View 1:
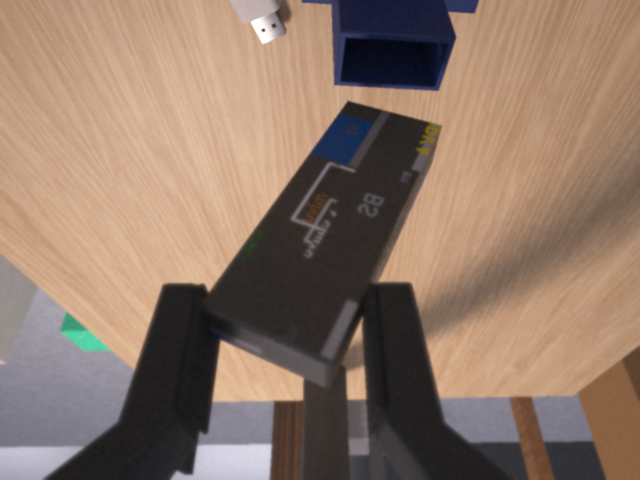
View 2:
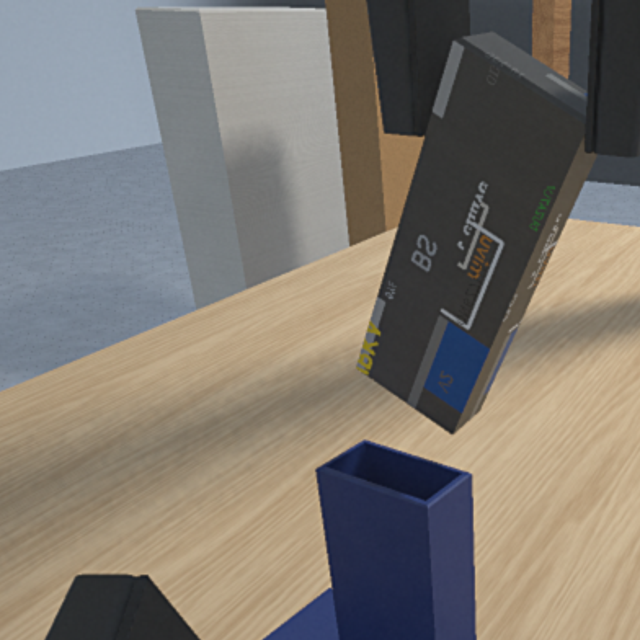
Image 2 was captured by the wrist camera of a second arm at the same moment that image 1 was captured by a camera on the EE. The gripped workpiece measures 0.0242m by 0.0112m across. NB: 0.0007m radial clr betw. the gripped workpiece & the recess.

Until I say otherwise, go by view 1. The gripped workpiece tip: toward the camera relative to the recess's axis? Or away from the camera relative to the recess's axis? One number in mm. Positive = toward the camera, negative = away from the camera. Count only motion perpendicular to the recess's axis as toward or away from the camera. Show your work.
View 1: tip at [391, 129], recess at [392, 63]
View 2: tip at [418, 392], recess at [393, 470]
Let g be the gap along the axis, d the offset away from view 1's camera, and s the offset to the right in view 1
s ≈ -2.7 mm
In view 1 it looks 15.5 mm out along the axis: 0.56 g + 0.83 d + 0.02 s = 15.5
In view 2 it looks 15.6 mm out along the axis: 0.87 g + 0.46 d + 0.19 s = 15.6
Solving: g = 13.4 mm, d = 9.7 mm
=> -9.7

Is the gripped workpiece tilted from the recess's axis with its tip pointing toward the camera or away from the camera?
Away

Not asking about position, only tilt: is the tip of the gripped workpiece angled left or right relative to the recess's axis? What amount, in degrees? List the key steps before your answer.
Tip at [391, 129]
50 mm back along its center line: [306, 276]
If it were straight, that would be at [416, 305]
The difference has a component of 102.3 px left
At about 5.22 px/mm, that's 102.3 / 5.22 = 19.6 mm
Its tail end leans asin(19.6 / 50) = 23° that way, so its tip points right
=> Right, 23°

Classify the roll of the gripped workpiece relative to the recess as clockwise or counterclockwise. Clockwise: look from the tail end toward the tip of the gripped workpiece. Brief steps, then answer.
Across its tip, its midline runs from [350, 118] to [435, 141]
Matched to the recess, that would run from [350, 115] to [434, 144]
So it's rolled about 4° counterclockwise
=> Counterclockwise

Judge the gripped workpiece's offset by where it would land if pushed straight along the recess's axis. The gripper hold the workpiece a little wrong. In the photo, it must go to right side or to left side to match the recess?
Right side

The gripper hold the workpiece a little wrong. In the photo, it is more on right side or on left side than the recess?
Left side

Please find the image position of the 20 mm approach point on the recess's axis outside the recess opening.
[401, 114]

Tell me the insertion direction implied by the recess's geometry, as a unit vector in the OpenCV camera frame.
[0.00, -0.81, 0.59]

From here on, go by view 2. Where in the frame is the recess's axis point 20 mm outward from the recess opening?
[386, 379]

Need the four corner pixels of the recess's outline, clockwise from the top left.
[325, 466], [365, 442], [462, 473], [425, 501]

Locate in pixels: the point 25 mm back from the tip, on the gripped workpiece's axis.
[455, 294]

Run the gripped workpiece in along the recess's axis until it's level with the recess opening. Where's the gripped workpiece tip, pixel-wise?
[421, 449]

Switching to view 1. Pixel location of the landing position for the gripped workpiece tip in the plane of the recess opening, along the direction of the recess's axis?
[386, 97]

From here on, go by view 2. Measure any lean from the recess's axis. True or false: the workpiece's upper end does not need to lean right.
true

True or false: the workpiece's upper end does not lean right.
false
